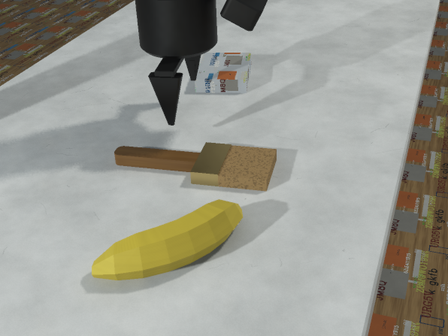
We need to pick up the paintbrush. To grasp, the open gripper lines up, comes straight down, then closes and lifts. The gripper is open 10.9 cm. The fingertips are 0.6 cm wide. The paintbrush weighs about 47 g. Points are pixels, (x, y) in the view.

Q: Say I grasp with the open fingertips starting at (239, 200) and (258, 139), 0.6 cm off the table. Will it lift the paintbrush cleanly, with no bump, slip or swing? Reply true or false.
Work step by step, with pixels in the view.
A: Way in: clear.
The fingers overlap it by 0.6 cm from their tips.
Width at the pads: 5.6 cm
Once gripped, the pads press on it head-on.
Weight: about 47 g
Center of mass: (208, 163), 4.1 cm horizontally from the middle of where it's gripped
The pads can hold that.
Answer: true
